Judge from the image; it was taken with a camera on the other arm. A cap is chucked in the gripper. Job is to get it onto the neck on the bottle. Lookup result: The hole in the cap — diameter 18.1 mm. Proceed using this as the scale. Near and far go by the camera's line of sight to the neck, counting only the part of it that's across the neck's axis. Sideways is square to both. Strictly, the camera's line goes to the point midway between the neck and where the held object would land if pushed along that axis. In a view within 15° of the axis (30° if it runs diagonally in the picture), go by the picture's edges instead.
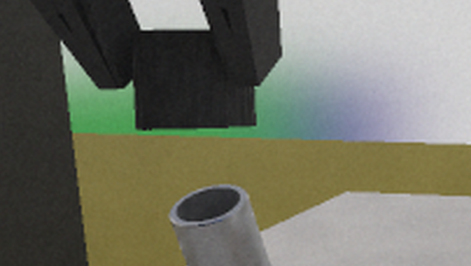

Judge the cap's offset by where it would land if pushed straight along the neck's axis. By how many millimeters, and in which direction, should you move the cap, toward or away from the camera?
2.8 mm away from the camera
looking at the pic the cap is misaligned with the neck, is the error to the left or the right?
to the right
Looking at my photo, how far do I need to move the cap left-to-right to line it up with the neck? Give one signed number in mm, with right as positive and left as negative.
-2.8 mm
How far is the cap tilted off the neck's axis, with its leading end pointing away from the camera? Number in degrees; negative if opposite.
-24
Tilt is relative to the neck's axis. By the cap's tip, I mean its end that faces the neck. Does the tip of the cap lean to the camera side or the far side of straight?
It leans to the camera side, by 24°.
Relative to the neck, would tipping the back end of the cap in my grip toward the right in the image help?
No
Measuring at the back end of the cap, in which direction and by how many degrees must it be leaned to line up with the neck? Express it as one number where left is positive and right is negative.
+15°
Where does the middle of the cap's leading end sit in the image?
x=197, y=127
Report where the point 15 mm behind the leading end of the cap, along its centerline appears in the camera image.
x=193, y=55
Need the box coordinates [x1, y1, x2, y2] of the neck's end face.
[169, 183, 247, 225]
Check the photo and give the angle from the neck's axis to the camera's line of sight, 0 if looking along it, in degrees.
62°
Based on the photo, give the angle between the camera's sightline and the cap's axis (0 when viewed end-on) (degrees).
89°
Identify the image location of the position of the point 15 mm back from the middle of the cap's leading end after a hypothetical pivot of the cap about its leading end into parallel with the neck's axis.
x=175, y=63
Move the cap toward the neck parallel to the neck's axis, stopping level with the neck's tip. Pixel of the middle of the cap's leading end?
x=223, y=206
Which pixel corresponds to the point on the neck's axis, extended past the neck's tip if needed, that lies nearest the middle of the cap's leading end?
x=181, y=126
